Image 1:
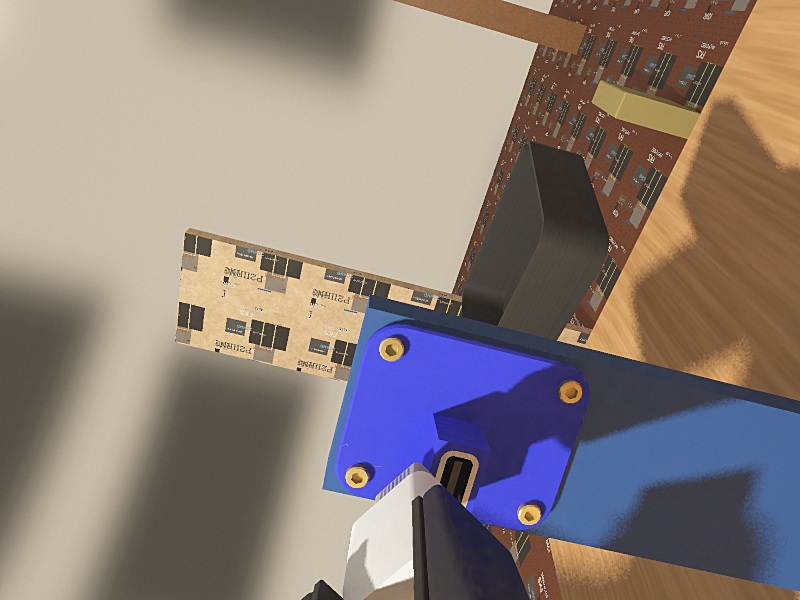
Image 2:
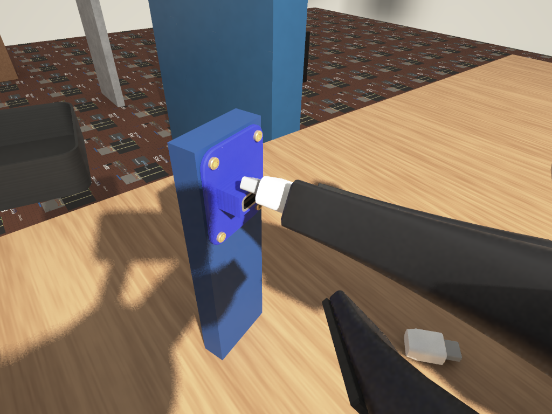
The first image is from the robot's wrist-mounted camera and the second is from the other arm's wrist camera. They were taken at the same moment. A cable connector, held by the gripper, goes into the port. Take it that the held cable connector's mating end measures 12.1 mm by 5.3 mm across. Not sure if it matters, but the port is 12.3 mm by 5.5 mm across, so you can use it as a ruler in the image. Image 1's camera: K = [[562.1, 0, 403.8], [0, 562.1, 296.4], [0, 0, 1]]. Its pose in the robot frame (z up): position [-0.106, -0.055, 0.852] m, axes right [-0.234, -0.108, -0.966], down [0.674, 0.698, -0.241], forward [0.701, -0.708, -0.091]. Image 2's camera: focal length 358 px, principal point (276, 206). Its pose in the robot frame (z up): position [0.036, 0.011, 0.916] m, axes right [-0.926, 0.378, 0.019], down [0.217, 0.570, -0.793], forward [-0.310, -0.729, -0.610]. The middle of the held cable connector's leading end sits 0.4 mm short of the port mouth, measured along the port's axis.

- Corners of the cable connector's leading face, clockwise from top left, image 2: (242, 175), (258, 178), (254, 189), (238, 188)
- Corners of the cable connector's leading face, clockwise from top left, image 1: (373, 497), (417, 459), (435, 477), (391, 515)
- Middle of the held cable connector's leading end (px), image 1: (404, 487)
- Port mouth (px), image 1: (452, 485)
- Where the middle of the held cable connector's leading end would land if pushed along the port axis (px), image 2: (248, 182)
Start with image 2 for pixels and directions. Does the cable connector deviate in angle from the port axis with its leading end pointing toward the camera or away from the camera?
Away
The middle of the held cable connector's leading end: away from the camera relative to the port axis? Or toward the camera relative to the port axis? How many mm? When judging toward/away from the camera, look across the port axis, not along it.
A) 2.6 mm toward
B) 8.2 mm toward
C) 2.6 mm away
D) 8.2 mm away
B
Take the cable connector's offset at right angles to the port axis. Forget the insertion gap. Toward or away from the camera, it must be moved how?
Away from the camera
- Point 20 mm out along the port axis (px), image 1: (468, 548)
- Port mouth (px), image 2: (252, 198)
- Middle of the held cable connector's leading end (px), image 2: (248, 183)
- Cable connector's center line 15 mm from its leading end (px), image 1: (404, 532)
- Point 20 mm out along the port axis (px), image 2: (291, 214)
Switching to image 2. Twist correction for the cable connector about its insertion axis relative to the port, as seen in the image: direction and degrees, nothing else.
counterclockwise 32°
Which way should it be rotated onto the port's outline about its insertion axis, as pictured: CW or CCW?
CCW
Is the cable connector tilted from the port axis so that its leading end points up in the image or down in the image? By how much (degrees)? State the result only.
2° down
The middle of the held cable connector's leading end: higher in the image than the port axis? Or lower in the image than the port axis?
Higher
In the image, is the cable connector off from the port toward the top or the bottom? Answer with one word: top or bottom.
top
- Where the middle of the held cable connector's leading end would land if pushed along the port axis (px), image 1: (404, 486)
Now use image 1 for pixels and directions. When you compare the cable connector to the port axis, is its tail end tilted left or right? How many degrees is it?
2° left
